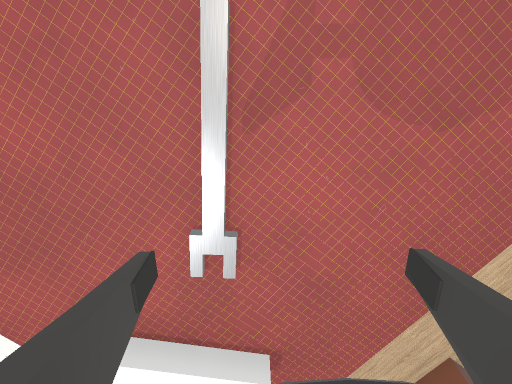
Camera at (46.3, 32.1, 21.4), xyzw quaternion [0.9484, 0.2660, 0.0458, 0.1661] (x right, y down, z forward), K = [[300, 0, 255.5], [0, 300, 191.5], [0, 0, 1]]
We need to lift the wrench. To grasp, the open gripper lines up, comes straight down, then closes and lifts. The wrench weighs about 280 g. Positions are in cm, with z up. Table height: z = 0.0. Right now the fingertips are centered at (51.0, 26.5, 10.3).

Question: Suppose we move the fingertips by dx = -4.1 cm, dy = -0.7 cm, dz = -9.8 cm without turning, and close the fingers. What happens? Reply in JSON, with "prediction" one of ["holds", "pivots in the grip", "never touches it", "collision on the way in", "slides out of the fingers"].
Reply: {"prediction": "holds"}
